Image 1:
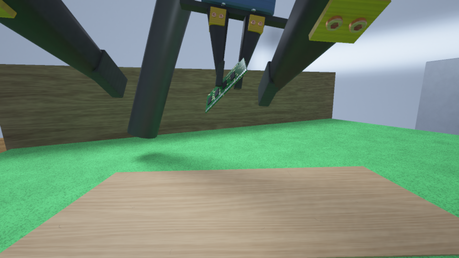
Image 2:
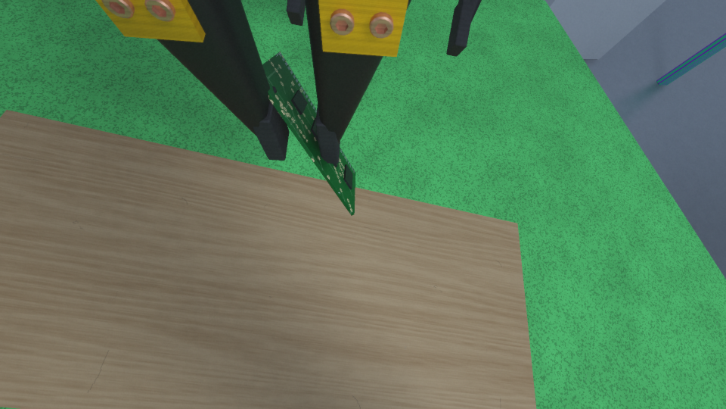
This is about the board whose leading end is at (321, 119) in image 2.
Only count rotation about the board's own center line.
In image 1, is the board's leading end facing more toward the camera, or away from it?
toward
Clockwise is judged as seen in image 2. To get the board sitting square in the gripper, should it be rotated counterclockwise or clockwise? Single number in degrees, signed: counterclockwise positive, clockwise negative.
-32
